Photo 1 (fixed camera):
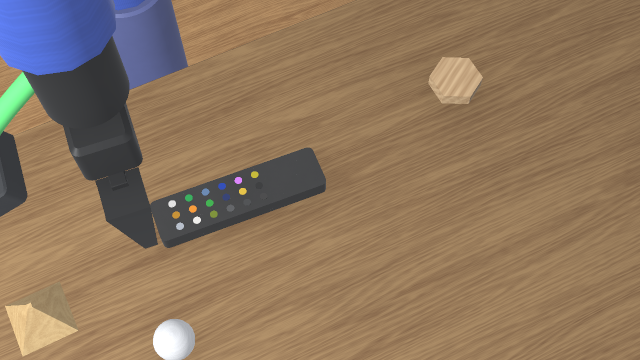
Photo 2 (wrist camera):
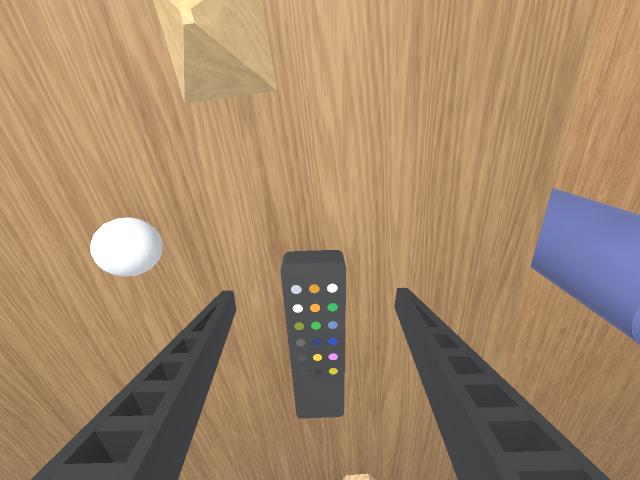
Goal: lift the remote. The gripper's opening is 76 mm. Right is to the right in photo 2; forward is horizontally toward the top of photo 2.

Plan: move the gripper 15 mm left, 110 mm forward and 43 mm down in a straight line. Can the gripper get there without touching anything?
No
